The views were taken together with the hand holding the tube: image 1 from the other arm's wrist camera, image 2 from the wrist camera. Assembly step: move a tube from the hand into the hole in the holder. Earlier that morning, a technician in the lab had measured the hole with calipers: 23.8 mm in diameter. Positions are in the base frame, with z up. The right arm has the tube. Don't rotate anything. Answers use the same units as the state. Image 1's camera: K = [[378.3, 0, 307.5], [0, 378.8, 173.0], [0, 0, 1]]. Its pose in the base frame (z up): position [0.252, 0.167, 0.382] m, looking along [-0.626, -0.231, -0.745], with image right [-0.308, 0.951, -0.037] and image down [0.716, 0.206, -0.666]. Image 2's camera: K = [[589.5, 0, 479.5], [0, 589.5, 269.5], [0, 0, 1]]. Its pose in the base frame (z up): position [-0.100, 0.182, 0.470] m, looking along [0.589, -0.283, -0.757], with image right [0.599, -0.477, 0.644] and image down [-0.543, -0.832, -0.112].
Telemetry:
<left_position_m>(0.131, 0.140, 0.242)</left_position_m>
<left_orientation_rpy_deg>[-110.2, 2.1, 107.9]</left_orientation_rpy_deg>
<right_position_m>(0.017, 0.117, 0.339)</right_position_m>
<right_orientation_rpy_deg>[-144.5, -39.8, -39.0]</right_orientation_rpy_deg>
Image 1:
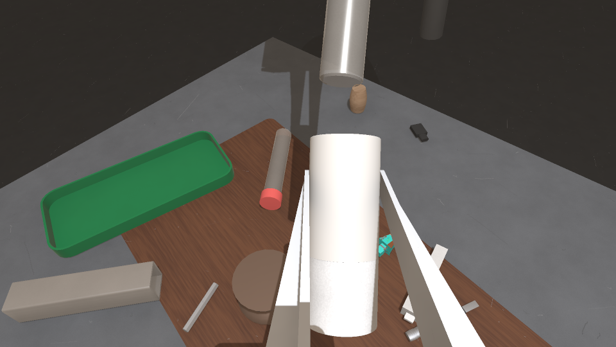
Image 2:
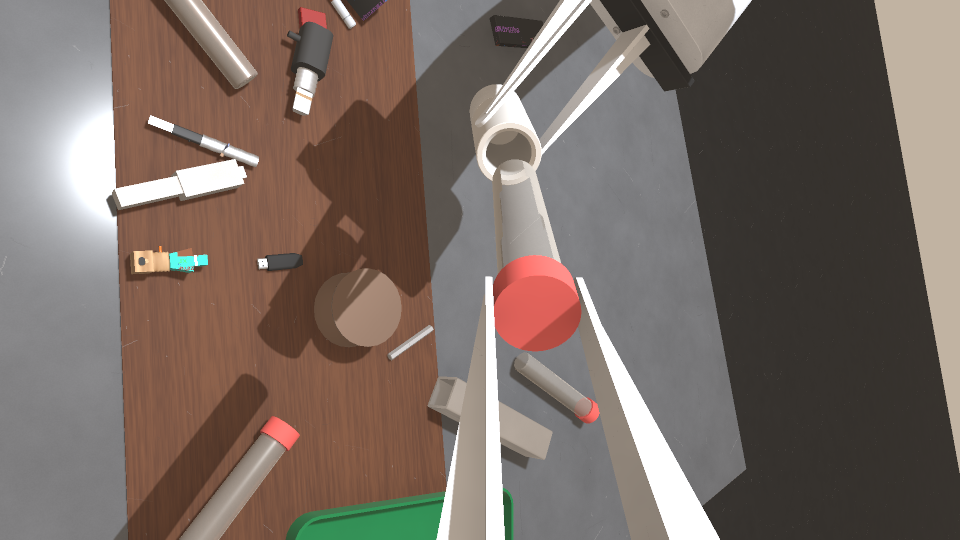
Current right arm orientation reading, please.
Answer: [-144.5, -39.8, -39.0]
